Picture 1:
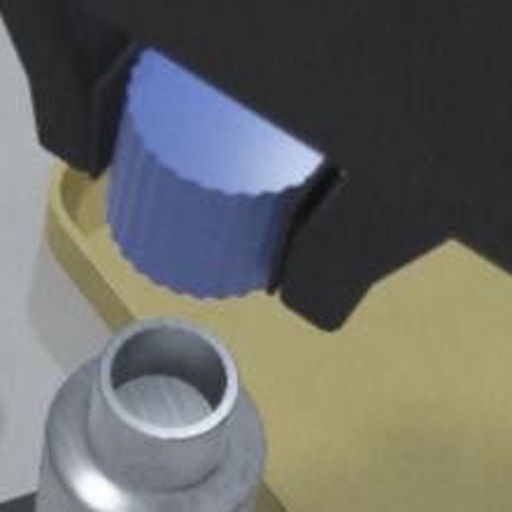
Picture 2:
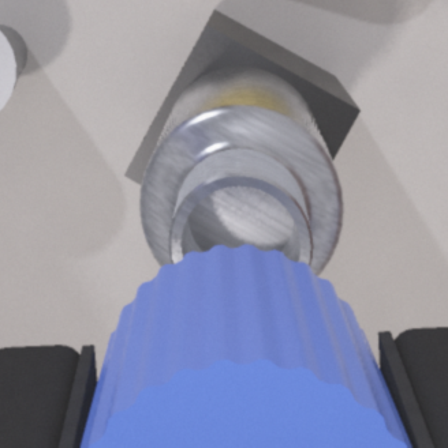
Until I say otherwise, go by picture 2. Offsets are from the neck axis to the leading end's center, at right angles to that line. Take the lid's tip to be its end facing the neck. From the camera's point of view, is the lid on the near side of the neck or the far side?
The near side.
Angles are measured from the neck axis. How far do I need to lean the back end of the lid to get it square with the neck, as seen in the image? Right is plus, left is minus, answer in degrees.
-2°
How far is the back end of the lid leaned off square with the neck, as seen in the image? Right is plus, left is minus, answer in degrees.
2°
